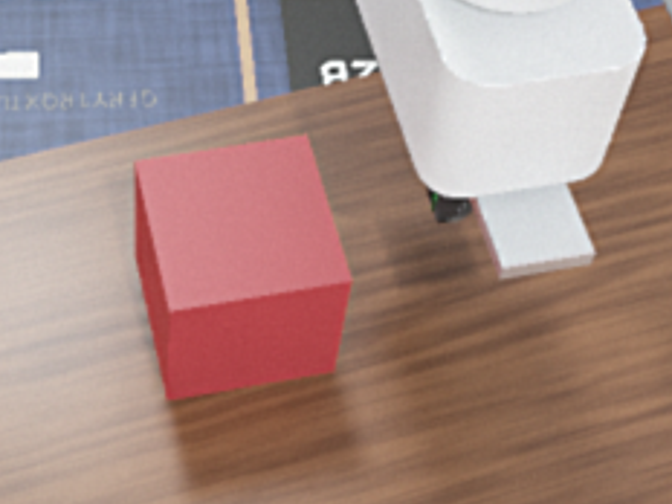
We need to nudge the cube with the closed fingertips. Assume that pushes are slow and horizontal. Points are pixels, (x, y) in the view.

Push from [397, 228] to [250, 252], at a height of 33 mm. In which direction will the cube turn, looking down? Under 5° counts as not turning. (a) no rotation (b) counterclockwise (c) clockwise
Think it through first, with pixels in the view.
In the view, it goes mostly left.
The center of mass is at [236, 268]. Projected to the push's height, it's at [237, 253].
The push's line passes through the center of mass.
Pushing left, through the center of mass, slides it with almost no turn.
Answer: a
